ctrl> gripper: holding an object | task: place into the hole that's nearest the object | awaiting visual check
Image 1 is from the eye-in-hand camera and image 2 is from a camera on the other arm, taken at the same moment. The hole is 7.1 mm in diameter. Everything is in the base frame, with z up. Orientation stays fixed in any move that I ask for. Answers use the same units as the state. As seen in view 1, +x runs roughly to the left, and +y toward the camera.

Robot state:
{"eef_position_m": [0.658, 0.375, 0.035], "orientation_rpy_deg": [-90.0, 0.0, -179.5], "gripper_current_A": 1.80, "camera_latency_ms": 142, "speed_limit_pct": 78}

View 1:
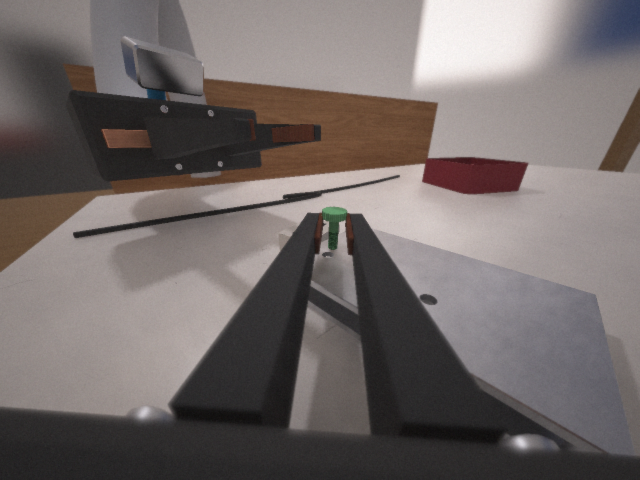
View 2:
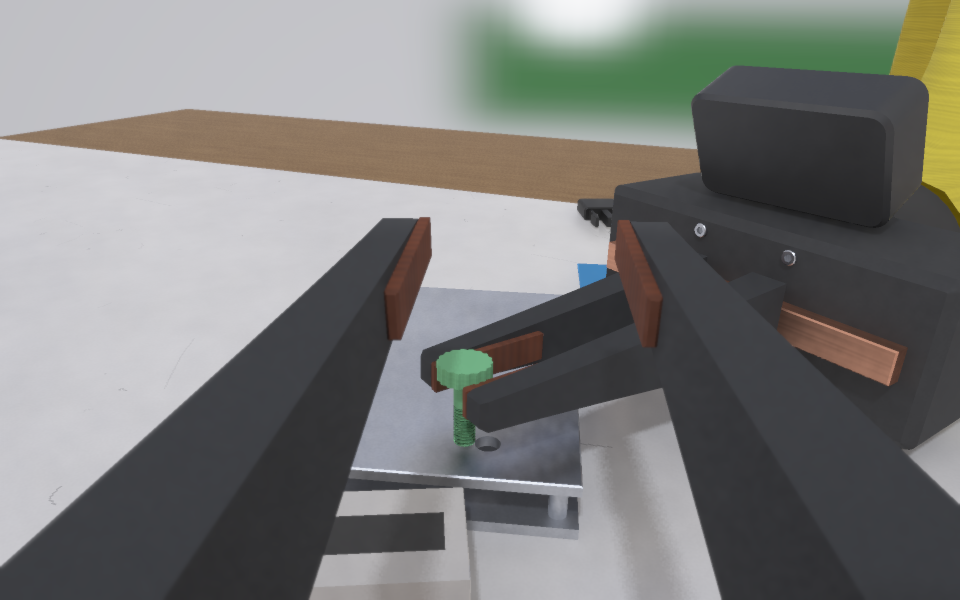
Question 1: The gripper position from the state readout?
[0.658, 0.375, 0.035]
